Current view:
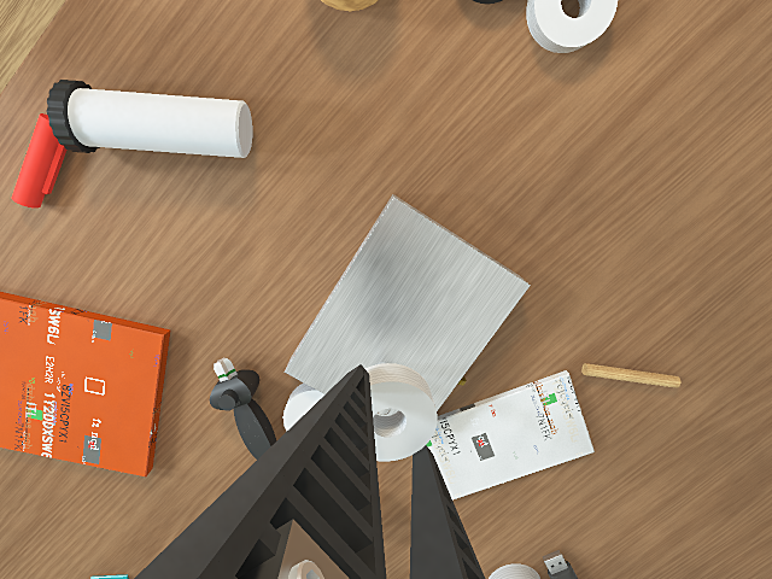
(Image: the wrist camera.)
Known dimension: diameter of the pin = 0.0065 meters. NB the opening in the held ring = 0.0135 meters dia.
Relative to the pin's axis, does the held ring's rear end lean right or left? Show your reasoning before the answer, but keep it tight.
Leading end at (385, 402)
10 mm back along its center line: (388, 418)
If it were straight, that would be at (386, 415)
The difference has a component of 2.2 px right
At about 2.61 px/mm, that's 2.2 / 2.61 = 0.8 mm
Its rear end leans asin(0.8 / 10) = 5° that way, so its leading end points left
Answer: Right
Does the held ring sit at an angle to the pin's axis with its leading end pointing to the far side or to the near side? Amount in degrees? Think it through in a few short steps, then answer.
If it were straight, the held ring would be seen about 30° from end-on
It's seen about 37° from end-on
Its rear end leans 37 - 30 = 7° to the far side, so its leading end points to the near side
Answer: 7° to the near side
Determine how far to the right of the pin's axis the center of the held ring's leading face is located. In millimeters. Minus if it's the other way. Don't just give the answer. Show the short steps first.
Leading end at (385, 402), pin at (383, 409)
Gap along the axis ≈ 15.1 mm
Pushed straight on, it lands at (385, 384)
Its miss has a component of 2.7 px right
Scale that way ≈ 2.28 px/mm
Offset = 2.7 / 2.28 = 1.2 mm
Answer: 1.2
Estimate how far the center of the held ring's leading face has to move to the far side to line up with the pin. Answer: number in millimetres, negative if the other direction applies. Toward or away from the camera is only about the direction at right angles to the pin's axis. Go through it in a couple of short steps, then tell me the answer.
Leading end at (385, 402), pin at (383, 409)
Gap along the axis ≈ 15.1 mm
Pushed straight on, it lands at (385, 384)
Its miss has a component of 24.3 px to the near side
Scale that way ≈ 2.05 px/mm
Offset = 24.3 / 2.05 = 11.9 mm
Answer: 11.9
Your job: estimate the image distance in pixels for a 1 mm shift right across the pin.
2.3
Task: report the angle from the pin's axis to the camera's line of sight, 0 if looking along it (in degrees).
30
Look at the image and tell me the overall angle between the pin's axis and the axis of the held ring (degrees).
9
